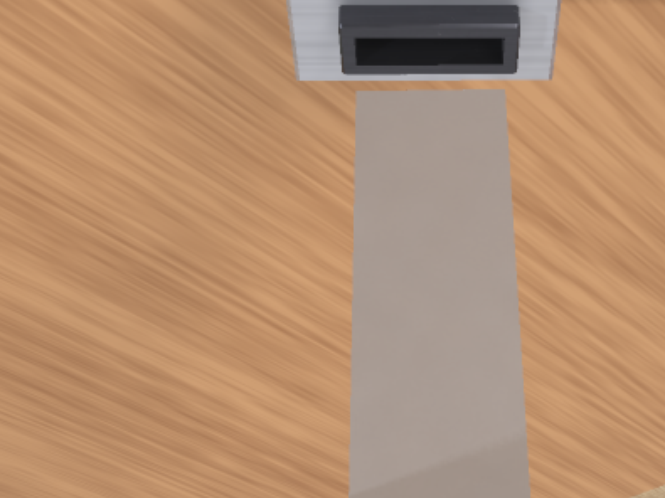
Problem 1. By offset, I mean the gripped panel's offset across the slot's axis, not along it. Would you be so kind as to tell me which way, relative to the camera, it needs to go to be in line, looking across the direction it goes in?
Away from the camera
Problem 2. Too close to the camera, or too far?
Too close.
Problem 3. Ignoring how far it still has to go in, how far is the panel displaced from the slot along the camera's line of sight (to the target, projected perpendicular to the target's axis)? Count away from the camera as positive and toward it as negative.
-1.3 mm
